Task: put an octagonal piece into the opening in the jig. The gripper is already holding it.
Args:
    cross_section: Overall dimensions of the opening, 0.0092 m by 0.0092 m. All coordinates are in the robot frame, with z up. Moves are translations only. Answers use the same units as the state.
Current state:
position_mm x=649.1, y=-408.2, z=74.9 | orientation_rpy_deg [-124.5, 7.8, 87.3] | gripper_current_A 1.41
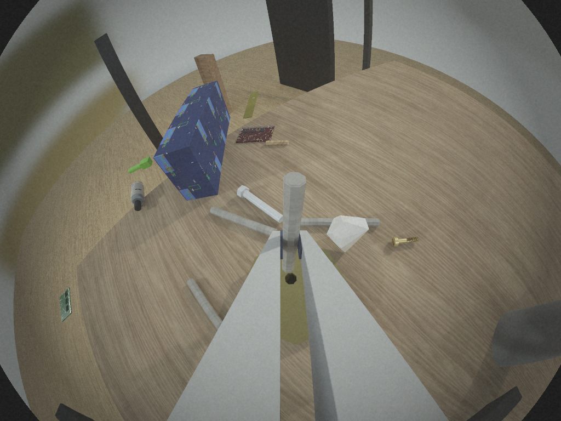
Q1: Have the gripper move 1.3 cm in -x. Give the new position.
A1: x=636.1, y=-408.2, z=74.9
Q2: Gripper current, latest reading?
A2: 1.41 A
